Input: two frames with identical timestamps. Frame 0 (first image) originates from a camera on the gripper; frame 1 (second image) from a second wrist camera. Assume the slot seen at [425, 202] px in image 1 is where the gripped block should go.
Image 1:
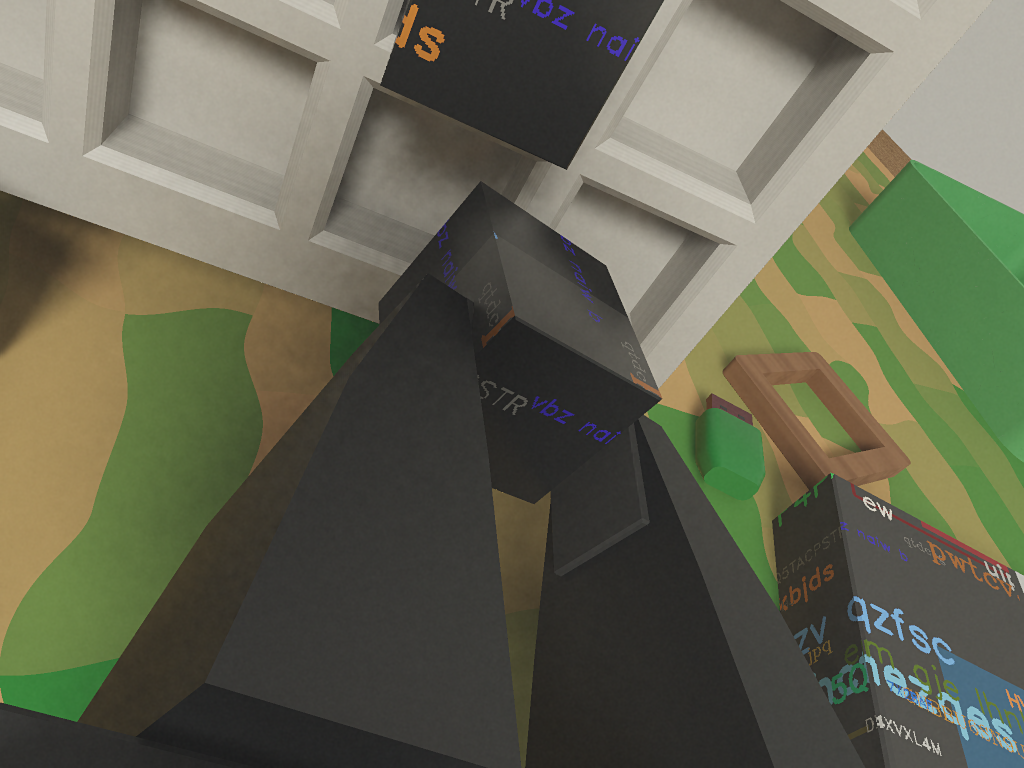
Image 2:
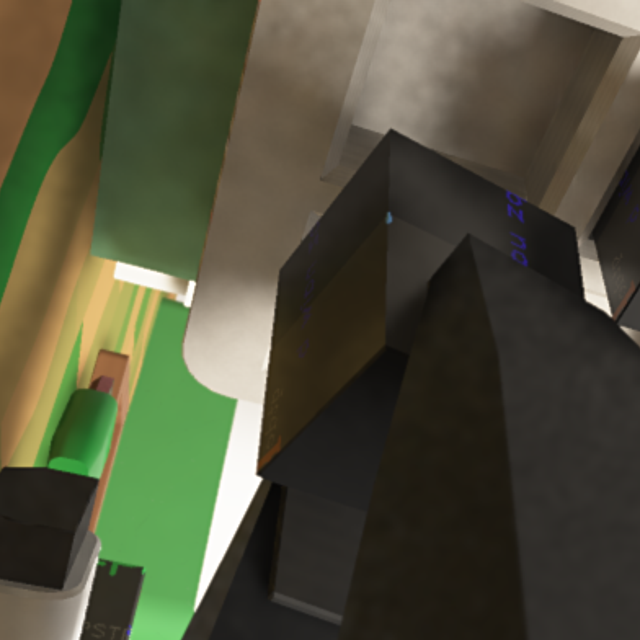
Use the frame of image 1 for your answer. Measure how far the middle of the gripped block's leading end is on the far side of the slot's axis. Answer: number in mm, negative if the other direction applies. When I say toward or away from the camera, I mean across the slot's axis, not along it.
+6
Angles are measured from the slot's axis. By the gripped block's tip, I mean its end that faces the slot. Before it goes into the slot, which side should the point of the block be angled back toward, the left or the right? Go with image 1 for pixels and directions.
It should be angled back toward the right.
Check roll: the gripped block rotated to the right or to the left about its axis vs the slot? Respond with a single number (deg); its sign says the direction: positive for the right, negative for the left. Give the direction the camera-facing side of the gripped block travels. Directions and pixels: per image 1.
+15
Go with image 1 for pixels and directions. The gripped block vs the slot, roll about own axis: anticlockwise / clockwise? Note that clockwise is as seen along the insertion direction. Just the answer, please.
clockwise
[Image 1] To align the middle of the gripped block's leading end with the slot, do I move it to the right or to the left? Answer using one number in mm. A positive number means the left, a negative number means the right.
+13
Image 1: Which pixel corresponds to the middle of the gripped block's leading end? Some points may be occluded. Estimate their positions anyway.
[493, 282]
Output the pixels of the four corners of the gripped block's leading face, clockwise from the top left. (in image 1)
[480, 179], [605, 264], [503, 365], [378, 301]
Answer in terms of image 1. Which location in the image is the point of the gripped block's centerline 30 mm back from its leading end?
[522, 408]
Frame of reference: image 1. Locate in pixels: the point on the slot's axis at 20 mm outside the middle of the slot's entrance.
[414, 268]
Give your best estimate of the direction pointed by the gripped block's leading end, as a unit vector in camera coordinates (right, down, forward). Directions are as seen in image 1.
[-0.16, -0.70, 0.70]
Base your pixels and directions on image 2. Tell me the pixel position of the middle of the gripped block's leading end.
[423, 247]
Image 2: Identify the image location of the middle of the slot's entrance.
[474, 111]
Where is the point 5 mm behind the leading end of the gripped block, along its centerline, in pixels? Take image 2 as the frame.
[423, 275]
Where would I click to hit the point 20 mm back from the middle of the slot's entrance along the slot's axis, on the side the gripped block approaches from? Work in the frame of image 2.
[481, 193]
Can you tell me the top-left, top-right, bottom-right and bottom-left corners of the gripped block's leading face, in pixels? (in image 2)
[390, 126], [575, 225], [449, 342], [279, 268]
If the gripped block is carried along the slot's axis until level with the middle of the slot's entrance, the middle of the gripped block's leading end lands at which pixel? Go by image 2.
[423, 196]
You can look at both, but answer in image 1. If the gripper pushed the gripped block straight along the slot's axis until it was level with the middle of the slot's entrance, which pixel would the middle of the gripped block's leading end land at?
[494, 242]
